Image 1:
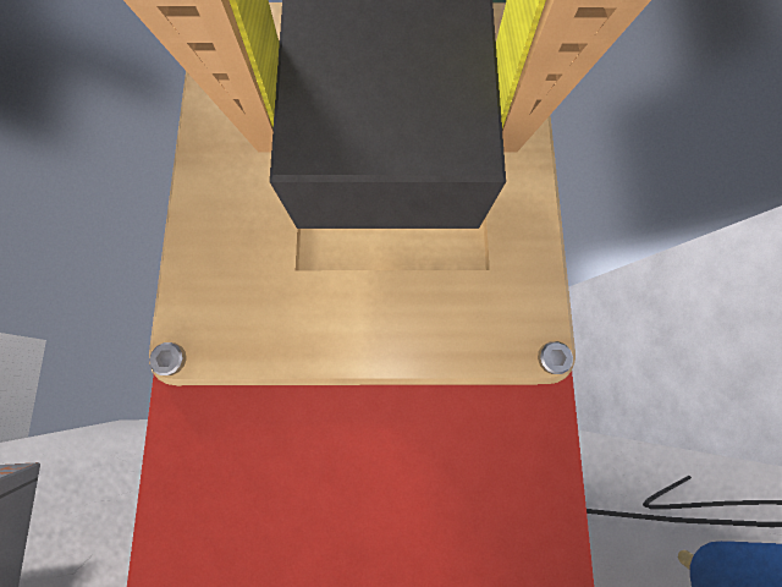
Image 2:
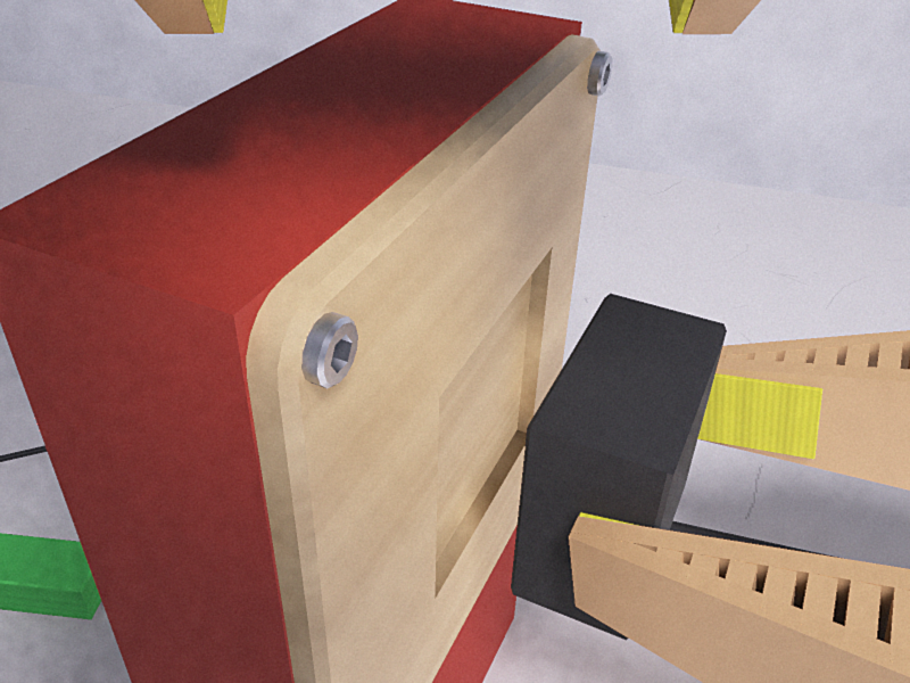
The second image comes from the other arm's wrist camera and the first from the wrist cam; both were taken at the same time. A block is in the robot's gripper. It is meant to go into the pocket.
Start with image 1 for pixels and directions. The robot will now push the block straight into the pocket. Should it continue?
Yes. It's lined up and straight, so guide it straight in.
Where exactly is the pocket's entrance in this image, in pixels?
(392, 181)
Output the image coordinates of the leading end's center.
(388, 149)
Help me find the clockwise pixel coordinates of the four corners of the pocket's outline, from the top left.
(304, 101), (479, 101), (489, 270), (295, 270)
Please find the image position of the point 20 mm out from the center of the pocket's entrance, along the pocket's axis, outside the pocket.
(393, 129)
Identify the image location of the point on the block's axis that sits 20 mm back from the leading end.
(387, 77)
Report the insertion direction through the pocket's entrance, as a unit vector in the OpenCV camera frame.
[-0.01, 0.22, 0.98]
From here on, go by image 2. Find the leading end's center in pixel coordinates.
(558, 440)
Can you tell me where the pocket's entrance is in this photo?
(494, 419)
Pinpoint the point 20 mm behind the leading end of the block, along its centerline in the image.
(680, 480)
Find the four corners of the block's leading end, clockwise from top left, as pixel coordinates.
(604, 297), (580, 449), (510, 586), (527, 426)
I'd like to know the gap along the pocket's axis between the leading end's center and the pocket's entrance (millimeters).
11.6 mm
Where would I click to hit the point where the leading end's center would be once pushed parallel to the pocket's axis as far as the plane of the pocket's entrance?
(492, 418)
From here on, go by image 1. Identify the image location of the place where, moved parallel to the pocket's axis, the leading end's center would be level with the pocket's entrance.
(388, 177)
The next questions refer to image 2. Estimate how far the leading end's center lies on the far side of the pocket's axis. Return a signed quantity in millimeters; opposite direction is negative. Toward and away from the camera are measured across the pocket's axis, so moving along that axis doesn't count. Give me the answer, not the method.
-1.5
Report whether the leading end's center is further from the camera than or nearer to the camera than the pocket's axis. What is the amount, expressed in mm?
Nearer, 1.5 mm
